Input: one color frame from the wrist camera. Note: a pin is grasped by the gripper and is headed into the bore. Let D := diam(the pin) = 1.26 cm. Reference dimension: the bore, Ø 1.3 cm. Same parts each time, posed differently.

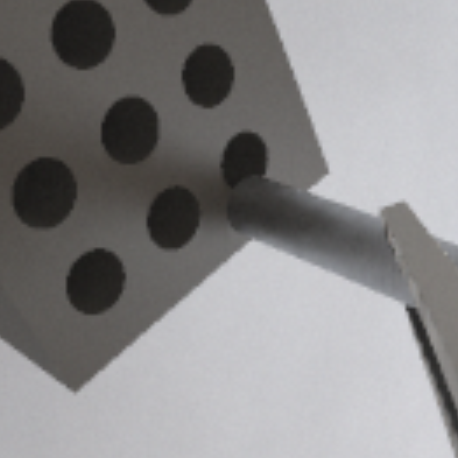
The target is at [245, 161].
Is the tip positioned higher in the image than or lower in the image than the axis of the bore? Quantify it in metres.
0.0085 m lower
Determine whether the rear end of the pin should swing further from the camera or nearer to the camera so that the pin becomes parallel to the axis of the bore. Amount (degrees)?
3 degrees nearer
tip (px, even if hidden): [246, 203]
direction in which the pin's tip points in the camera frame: [-0.65, -0.33, 0.68]
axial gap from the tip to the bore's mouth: 0.0030 m

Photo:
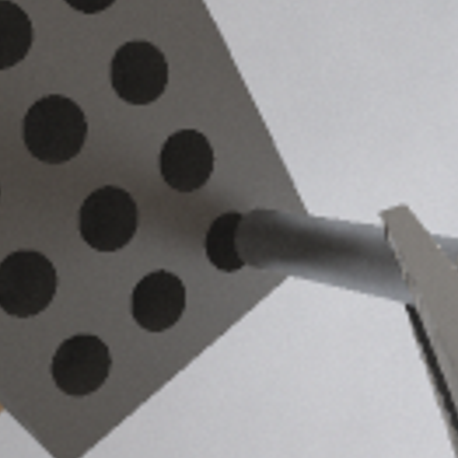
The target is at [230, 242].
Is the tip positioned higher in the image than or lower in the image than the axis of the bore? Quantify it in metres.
0.0021 m higher
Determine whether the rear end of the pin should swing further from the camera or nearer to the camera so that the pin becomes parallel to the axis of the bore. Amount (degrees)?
4 degrees nearer
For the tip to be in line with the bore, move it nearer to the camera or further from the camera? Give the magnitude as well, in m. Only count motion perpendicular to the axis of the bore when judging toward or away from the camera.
0.0033 m nearer
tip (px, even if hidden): [255, 237]
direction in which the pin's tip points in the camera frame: [-0.61, -0.17, 0.77]
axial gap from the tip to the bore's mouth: 0.0036 m

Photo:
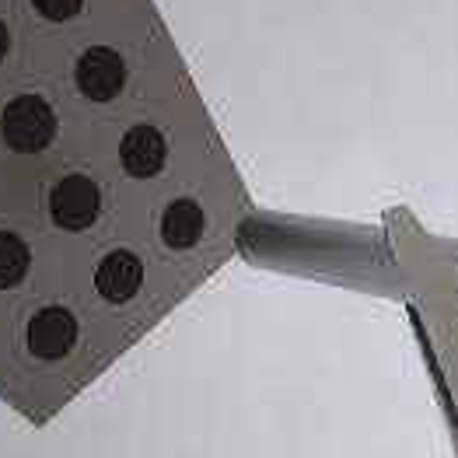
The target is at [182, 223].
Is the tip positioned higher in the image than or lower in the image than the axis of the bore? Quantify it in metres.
0.0000 m
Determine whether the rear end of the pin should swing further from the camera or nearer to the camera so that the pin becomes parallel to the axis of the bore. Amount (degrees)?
0 degrees
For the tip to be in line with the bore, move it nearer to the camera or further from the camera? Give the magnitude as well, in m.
0.0000 m
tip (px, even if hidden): [255, 237]
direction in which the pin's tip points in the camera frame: [-0.61, -0.17, 0.77]
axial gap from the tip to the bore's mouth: 0.0275 m

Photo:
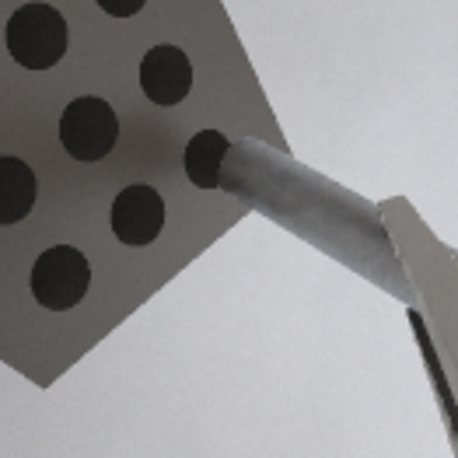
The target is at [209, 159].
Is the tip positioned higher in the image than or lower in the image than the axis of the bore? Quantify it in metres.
0.0005 m lower
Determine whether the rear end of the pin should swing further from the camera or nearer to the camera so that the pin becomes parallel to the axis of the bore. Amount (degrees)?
13 degrees nearer
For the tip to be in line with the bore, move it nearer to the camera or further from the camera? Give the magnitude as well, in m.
0.0015 m further
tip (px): [237, 163]
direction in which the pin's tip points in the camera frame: [-0.70, -0.49, 0.52]
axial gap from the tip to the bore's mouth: 0.0117 m

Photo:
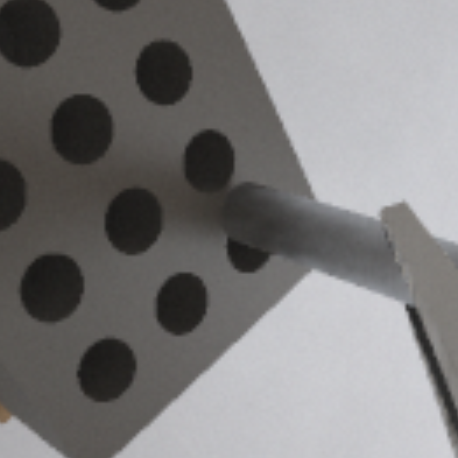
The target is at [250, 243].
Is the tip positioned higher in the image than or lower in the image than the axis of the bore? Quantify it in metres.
0.0064 m higher
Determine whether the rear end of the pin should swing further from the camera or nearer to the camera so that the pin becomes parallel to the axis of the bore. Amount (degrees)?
8 degrees nearer
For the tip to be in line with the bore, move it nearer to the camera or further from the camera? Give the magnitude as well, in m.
0.0056 m further
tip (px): [240, 210]
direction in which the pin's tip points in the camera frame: [-0.69, -0.30, 0.67]
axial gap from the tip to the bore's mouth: 0.0016 m

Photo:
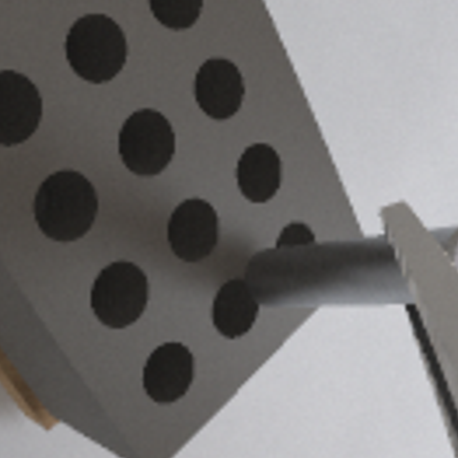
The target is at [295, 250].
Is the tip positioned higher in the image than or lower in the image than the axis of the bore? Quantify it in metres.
0.0073 m lower
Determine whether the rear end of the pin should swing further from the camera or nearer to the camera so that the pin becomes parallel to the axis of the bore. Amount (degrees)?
8 degrees further
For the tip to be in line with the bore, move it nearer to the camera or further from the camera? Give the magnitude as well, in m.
0.0091 m further
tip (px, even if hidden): [266, 278]
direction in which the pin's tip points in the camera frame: [-0.55, 0.03, 0.83]
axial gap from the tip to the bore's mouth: 0.0018 m

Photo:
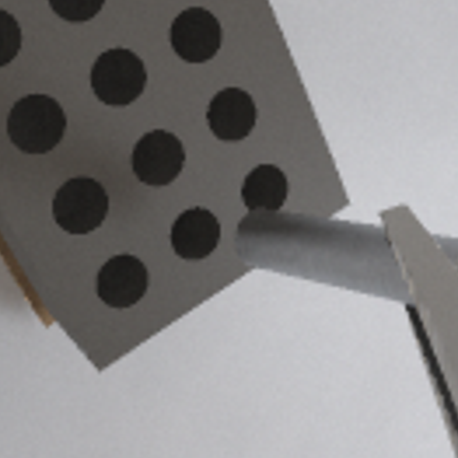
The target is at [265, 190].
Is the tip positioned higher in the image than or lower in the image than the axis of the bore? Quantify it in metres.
0.0108 m lower
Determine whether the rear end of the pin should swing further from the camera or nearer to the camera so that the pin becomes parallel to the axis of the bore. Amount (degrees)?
8 degrees nearer
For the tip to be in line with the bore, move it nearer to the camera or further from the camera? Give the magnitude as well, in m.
0.0112 m further
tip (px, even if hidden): [255, 237]
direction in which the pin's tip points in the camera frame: [-0.61, -0.17, 0.77]
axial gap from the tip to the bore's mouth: 0.0216 m

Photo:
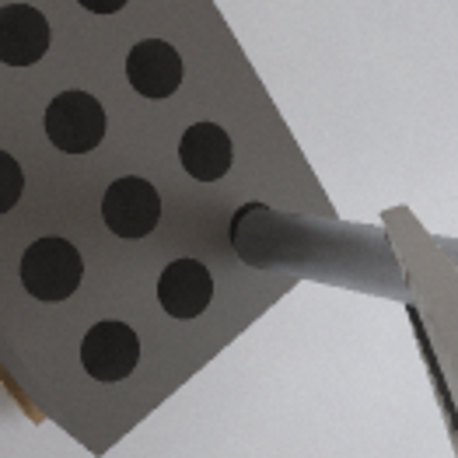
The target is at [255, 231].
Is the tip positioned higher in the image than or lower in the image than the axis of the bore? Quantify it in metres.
0.0013 m lower
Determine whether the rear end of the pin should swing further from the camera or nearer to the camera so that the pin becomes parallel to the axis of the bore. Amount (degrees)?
9 degrees nearer
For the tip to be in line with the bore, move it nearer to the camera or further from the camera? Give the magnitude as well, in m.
0.0025 m further
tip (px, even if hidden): [255, 237]
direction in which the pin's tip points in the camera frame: [-0.61, -0.17, 0.77]
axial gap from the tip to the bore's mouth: 0.0042 m
